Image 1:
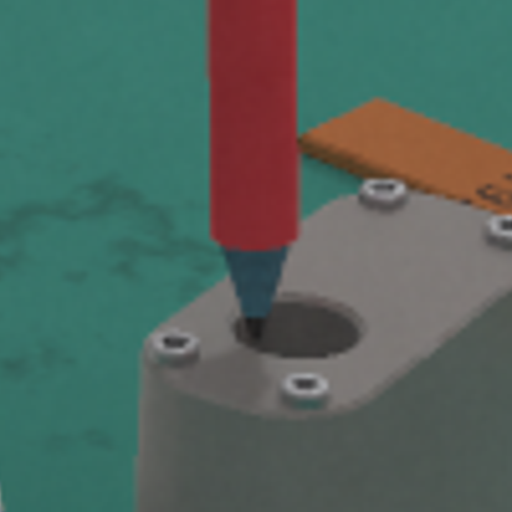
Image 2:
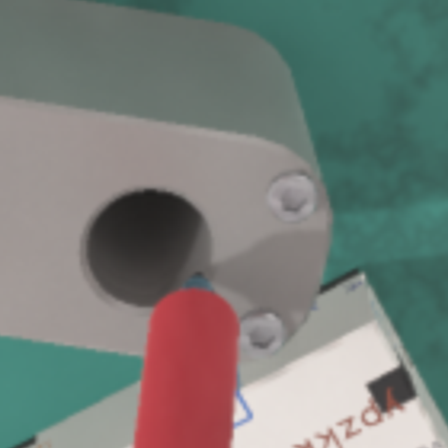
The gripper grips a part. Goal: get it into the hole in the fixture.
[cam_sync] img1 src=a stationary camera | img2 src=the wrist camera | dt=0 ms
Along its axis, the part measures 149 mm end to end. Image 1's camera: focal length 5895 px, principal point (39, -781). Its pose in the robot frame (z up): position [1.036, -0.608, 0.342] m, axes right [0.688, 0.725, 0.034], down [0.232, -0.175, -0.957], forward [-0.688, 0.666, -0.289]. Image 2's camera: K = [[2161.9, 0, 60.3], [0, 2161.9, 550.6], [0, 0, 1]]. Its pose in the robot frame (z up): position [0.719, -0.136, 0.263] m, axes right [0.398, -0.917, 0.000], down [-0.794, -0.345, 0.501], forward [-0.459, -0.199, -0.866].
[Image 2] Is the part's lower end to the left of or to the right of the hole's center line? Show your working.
Leading end at (199, 275), hole at (149, 252)
Gap along the axis ≈ 0.2 mm
Pushed straight in, it lands at (199, 274)
Its miss has a component of 46.3 px to the right
Scale that way ≈ 9.16 px/mm
Offset = 46.3 / 9.16 = 5.1 mm
Answer: Right
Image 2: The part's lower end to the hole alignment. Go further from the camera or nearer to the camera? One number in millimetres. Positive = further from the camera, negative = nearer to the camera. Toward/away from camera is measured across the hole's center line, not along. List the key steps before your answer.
Image 2: leading end at (199, 275), hole at (149, 252)
Image 1: leading end at (256, 339), hole at (296, 325)
Let g be the gap along the axis, d the offset away from image 2's camera, and s the offset to the right in image 2
s ≈ 5.1 mm
In image 2 it looks 3.0 mm out along the axis: 0.38 g + 0.92 d - 0.03 s = 3.0
In image 1 it looks -1.8 mm out along the axis: 0.89 g + 0.09 d - 0.45 s = -1.8
Solving: g = 0.2 mm, d = 3.3 mm
Answer: -3.3
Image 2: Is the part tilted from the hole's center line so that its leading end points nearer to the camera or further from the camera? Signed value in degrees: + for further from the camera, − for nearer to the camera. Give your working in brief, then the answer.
If it were straight, the part would be seen about 23° from end-on
It's seen about 28° from end-on
Its tail end leans 28 - 23 = 5° further from the camera, so its leading end points nearer to the camera
Answer: -5
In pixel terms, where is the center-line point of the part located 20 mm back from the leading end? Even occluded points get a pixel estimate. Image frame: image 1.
(254, 162)
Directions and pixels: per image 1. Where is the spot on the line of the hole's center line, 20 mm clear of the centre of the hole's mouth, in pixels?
(305, 158)
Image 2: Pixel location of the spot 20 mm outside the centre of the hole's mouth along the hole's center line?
(156, 327)
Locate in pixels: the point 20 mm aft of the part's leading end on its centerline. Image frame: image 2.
(190, 368)
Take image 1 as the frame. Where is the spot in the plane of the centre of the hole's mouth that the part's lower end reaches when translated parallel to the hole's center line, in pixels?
(256, 341)
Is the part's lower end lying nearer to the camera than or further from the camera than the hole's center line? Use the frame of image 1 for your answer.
Nearer
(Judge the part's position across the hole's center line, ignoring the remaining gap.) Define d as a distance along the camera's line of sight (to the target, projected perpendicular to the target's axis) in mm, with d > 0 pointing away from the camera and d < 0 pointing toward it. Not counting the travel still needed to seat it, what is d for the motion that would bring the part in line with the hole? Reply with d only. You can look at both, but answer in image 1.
4.3
